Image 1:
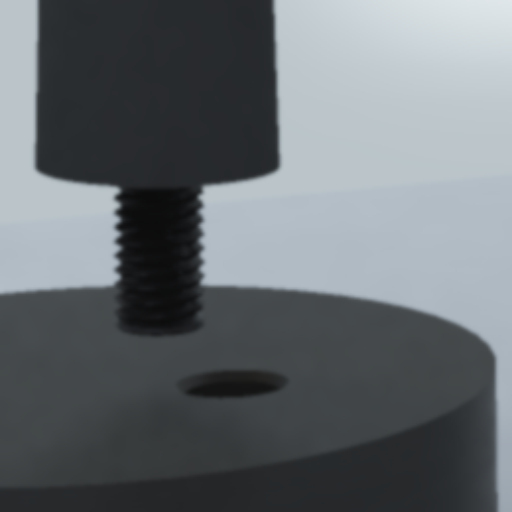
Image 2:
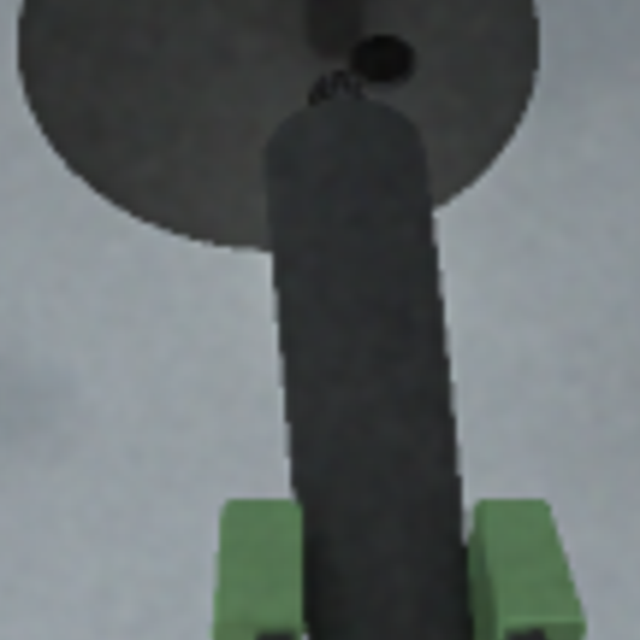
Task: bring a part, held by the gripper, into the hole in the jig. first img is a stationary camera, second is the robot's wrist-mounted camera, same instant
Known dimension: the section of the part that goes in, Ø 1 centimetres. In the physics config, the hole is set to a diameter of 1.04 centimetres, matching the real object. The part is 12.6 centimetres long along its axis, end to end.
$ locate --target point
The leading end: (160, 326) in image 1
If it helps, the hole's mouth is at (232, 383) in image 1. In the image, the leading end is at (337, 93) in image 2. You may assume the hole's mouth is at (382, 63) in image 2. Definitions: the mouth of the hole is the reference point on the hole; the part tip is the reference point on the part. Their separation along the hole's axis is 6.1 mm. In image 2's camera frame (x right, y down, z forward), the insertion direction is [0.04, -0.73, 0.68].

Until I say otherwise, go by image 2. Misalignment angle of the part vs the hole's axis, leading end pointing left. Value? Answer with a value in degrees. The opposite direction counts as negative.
2

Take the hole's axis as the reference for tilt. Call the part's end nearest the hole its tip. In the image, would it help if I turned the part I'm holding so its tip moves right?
Yes

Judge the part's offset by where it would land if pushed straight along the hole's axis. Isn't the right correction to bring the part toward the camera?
Yes
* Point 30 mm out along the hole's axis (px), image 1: (223, 113)
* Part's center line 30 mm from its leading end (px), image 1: (157, 55)
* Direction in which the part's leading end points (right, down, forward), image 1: [-0.03, 0.98, 0.19]
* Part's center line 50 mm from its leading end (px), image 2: (359, 307)
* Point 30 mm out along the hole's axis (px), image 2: (393, 177)
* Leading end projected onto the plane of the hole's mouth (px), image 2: (335, 71)
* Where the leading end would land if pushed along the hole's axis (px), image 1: (162, 380)
